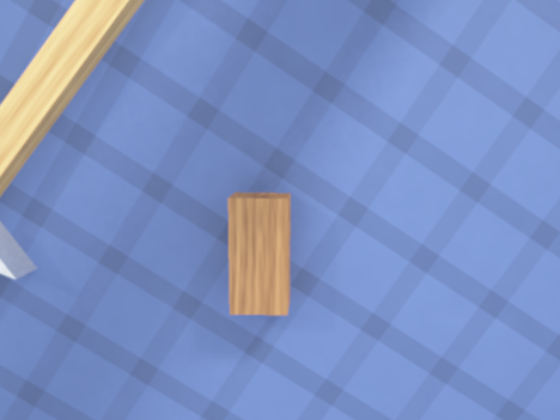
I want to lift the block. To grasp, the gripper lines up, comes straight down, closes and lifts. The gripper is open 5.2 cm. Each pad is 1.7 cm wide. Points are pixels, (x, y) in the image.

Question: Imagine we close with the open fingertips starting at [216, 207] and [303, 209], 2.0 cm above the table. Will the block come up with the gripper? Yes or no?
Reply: Yes
